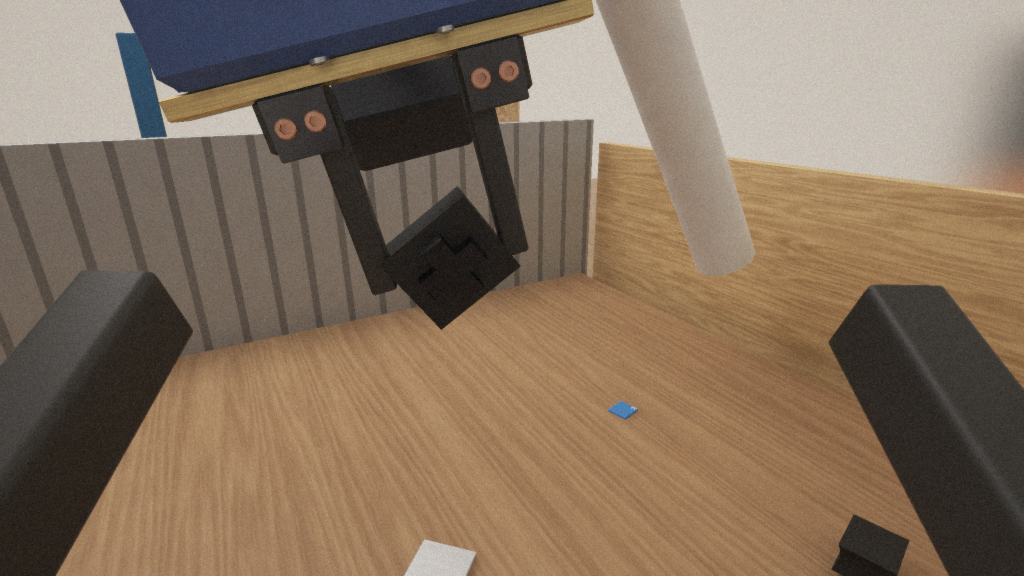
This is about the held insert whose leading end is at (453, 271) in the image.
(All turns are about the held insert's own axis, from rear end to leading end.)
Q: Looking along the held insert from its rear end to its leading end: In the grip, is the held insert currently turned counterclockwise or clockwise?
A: clockwise
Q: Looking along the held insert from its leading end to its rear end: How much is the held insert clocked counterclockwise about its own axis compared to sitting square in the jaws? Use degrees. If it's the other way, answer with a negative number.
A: +24
